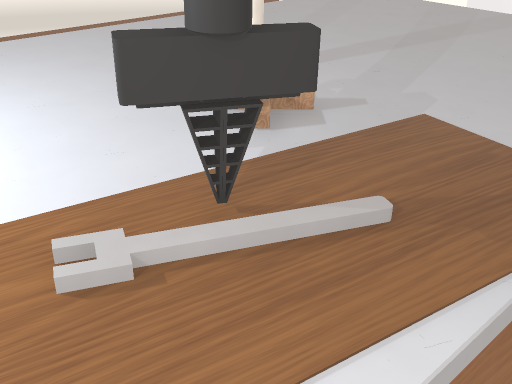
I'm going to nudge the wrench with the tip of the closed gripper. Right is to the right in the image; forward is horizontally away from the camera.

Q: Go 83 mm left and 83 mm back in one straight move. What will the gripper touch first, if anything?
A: The wrench
